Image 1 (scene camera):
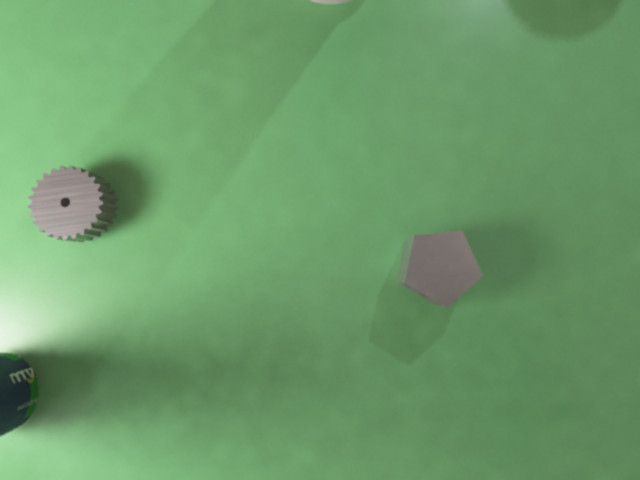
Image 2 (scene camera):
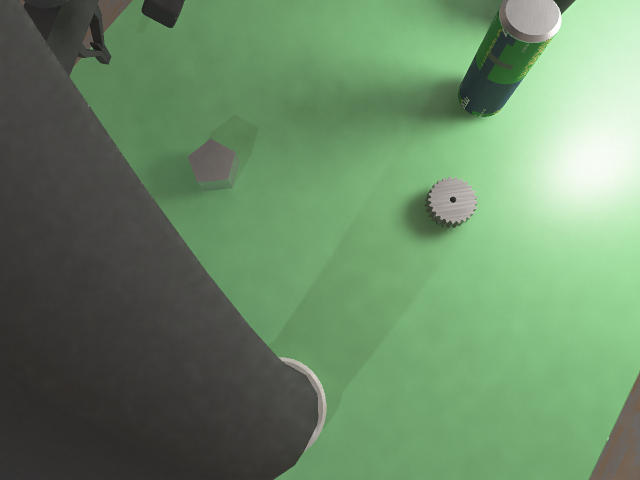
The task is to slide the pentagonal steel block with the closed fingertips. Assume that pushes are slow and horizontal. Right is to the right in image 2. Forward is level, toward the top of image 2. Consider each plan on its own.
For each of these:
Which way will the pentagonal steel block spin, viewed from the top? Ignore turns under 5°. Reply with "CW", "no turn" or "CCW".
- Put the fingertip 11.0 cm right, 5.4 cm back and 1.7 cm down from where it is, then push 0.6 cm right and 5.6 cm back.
no turn
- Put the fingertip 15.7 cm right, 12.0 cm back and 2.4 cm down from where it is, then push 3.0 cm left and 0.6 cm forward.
no turn
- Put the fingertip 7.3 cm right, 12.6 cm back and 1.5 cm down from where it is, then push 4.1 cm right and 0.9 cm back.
CCW
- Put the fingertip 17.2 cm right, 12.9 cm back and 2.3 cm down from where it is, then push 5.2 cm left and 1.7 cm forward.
no turn
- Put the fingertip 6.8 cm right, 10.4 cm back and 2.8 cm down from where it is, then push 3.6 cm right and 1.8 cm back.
CCW
